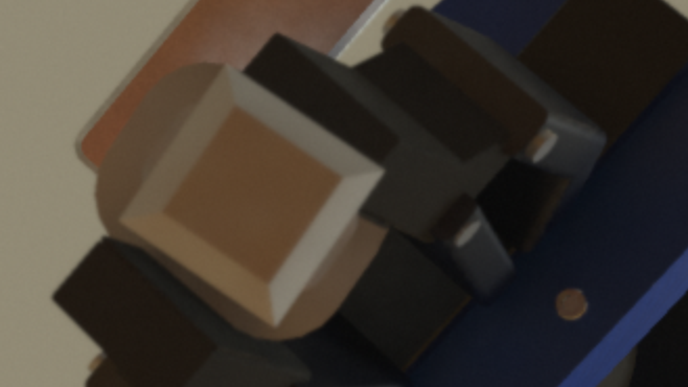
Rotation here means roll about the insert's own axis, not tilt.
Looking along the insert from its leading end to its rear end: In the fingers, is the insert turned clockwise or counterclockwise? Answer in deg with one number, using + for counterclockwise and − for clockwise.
6

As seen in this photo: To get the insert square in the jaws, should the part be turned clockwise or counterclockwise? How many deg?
Clockwise, 6 degrees

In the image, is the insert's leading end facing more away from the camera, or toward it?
Toward

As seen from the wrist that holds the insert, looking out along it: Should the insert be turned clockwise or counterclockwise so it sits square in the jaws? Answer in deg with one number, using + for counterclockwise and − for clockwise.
6
